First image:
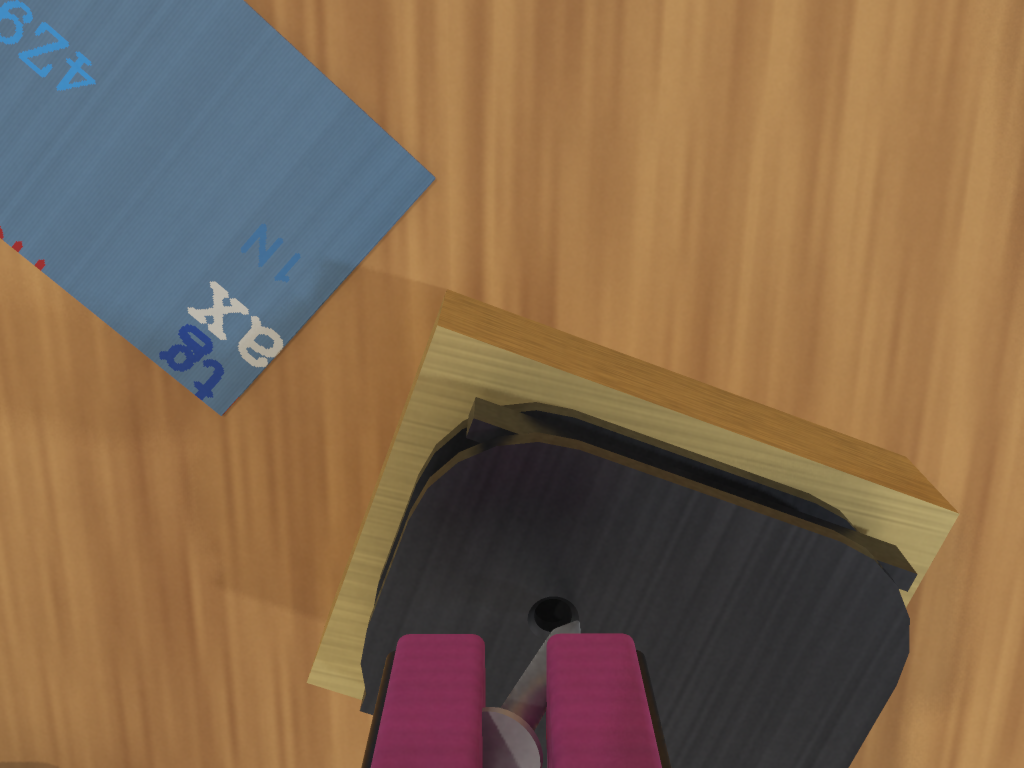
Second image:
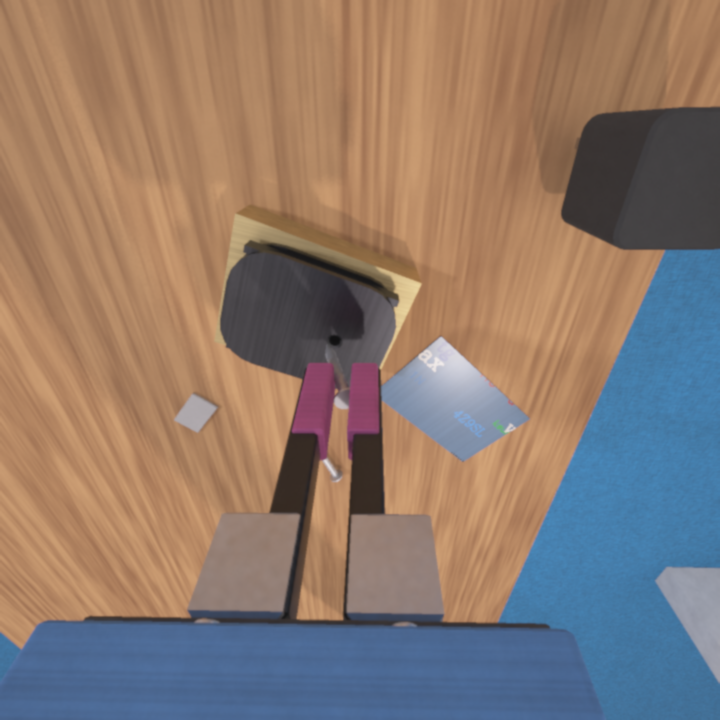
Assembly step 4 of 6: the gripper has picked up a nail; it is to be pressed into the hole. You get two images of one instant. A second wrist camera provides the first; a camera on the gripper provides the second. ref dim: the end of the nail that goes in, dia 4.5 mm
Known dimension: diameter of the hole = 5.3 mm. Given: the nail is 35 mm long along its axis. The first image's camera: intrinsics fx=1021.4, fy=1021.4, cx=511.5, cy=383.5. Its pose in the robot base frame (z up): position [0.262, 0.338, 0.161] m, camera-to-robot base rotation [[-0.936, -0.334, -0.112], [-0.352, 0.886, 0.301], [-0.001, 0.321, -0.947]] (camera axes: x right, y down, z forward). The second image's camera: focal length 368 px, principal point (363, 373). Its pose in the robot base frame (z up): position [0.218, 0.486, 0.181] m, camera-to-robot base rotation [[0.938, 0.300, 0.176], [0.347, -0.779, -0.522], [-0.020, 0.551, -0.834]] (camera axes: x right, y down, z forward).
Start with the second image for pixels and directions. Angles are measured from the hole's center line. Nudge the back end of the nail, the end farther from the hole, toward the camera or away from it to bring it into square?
Toward the camera

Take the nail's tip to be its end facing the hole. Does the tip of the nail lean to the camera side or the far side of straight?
It leans to the camera side, by 4°.

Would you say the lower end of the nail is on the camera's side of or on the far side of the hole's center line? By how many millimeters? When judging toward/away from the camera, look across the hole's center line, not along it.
Far side, 1 mm

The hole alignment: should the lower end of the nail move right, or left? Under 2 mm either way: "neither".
Right

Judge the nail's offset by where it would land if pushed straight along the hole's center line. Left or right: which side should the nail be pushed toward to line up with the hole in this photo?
right

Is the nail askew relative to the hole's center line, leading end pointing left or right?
Left

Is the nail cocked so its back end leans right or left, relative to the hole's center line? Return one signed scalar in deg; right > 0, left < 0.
+19

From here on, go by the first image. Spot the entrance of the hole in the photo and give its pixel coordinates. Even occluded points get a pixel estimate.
(553, 619)

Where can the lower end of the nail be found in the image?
(577, 622)

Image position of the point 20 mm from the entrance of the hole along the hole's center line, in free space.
(559, 708)

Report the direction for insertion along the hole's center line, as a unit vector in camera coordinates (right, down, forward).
[0.00, -0.32, 0.95]

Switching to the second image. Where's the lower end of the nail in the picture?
(327, 344)

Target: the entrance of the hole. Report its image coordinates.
(334, 341)

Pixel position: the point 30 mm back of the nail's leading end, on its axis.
(343, 390)

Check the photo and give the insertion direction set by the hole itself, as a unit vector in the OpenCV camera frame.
[0.02, -0.55, 0.83]

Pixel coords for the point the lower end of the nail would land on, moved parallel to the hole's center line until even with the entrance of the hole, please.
(327, 342)

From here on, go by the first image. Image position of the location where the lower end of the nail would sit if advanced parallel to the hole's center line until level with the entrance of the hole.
(576, 615)
